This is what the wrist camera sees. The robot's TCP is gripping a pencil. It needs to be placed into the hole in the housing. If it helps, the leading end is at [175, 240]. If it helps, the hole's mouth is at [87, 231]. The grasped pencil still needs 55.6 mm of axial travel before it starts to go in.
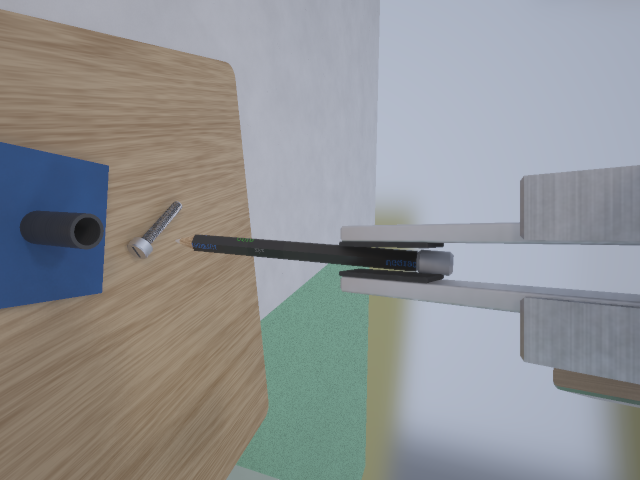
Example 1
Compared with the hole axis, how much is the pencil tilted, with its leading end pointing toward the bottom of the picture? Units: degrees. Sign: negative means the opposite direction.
0
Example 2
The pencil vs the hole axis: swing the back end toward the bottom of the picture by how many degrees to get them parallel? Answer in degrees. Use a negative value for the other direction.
0
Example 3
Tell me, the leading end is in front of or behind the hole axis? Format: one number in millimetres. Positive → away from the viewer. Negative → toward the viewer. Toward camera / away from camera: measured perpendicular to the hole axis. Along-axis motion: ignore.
-2.4
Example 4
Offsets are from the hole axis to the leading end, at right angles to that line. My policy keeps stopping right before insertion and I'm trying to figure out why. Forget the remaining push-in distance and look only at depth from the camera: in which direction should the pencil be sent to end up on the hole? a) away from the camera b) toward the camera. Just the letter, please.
a
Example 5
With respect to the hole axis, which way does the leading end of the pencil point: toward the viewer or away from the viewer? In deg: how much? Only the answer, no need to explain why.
0°
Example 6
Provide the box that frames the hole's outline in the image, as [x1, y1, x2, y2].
[74, 217, 100, 245]
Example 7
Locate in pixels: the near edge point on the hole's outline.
[74, 230]
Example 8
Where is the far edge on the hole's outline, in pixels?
[100, 232]
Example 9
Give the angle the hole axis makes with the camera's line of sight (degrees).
38
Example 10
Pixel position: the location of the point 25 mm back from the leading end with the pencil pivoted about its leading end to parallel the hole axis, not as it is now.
[226, 244]
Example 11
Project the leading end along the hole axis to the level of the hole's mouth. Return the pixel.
[82, 233]
